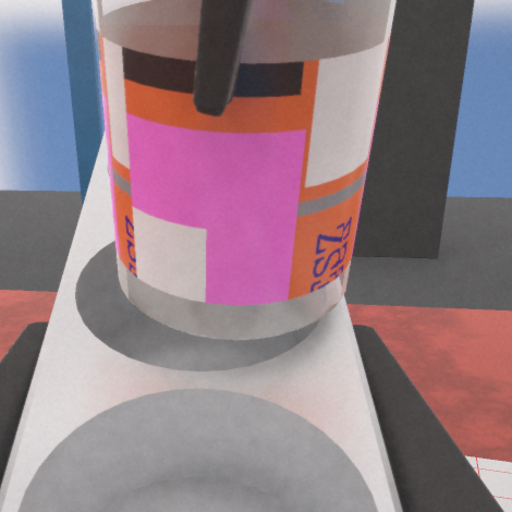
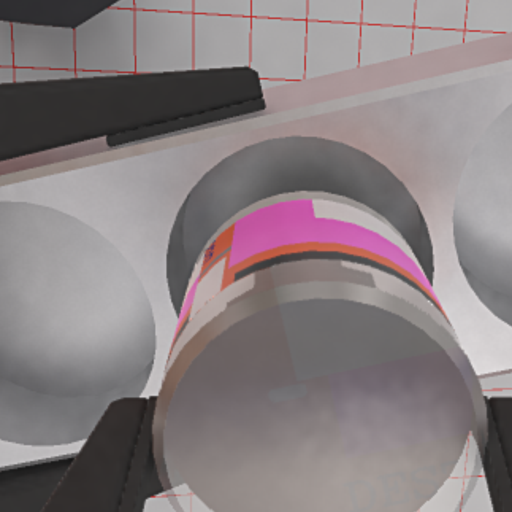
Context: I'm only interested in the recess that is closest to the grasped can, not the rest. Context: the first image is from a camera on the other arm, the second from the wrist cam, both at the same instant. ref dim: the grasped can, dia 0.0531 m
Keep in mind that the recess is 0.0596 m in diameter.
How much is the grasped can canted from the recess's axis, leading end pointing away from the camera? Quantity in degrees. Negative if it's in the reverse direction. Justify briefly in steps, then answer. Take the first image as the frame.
If it were straight, the grasped can would be seen about 55° from end-on
It's seen about 57° from end-on
Its tail end leans 57 - 55 = 2° further from the camera, so its leading end points nearer to the camera
Answer: -2
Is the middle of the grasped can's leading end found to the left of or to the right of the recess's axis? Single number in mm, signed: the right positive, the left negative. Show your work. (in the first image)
Leading end at [231, 275], recess at [200, 284]
Gap along the axis ≈ 2.9 mm
Pushed straight in, it lands at [231, 285]
Its miss has a component of 30.6 px to the right
Scale that way ≈ 4.18 px/mm
Offset = 30.6 / 4.18 = 7.3 mm
Answer: 7.3
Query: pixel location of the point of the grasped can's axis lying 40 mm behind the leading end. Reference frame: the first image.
[239, 104]
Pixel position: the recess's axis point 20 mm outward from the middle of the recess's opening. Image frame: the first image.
[201, 210]
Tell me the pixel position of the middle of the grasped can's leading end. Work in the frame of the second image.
[306, 309]
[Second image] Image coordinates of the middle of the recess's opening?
[299, 274]
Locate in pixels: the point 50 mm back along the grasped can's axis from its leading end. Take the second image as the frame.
[316, 400]
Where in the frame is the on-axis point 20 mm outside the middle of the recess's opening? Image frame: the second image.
[298, 303]
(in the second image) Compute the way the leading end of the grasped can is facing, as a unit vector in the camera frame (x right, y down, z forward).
[-0.03, -0.42, 0.91]
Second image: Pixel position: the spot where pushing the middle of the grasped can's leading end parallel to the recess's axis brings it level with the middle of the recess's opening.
[306, 305]
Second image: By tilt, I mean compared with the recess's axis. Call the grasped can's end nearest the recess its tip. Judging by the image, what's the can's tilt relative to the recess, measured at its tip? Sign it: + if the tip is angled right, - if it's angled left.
-3°
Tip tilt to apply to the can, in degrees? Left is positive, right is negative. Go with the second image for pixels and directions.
-3°
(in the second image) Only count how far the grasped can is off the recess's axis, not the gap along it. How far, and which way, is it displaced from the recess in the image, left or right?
1.8 mm right
